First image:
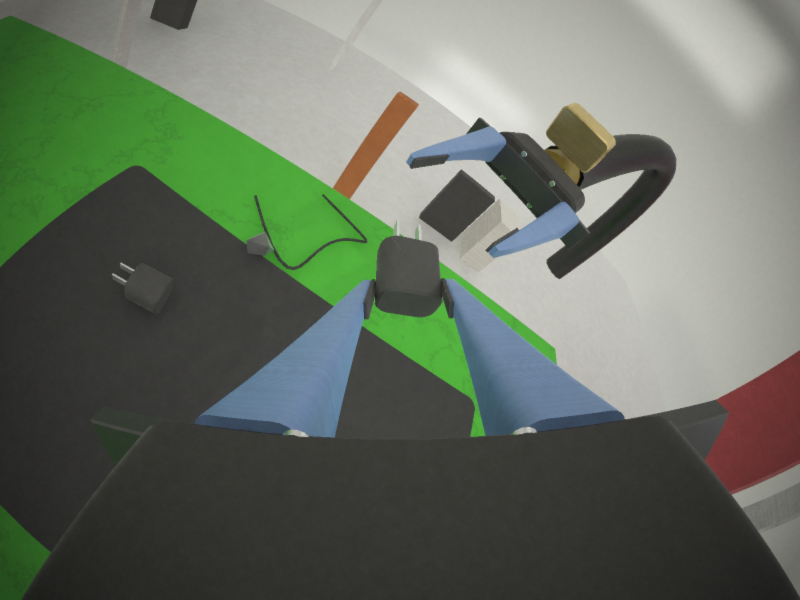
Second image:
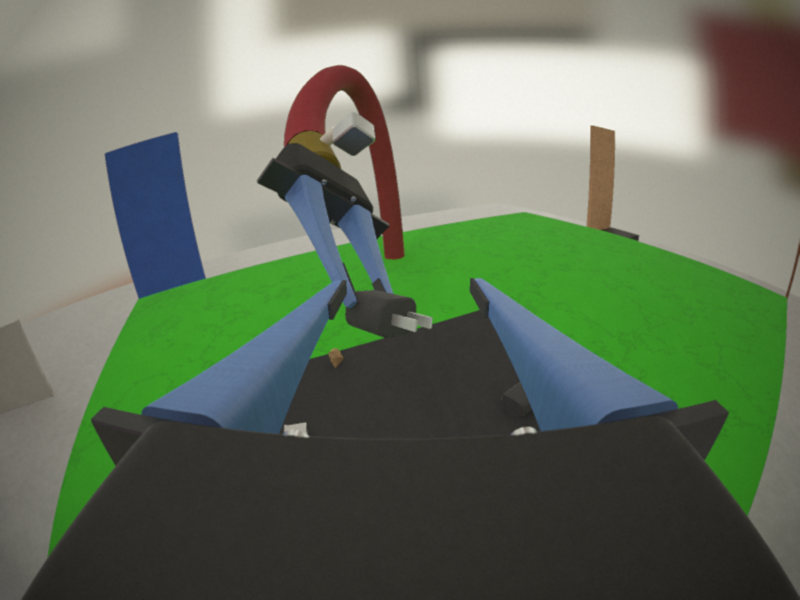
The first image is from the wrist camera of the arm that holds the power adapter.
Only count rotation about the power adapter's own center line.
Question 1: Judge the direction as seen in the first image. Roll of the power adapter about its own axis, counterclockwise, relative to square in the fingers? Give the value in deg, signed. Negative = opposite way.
-19
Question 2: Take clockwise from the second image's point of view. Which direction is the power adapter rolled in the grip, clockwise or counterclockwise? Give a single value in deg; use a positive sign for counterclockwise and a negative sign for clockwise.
19
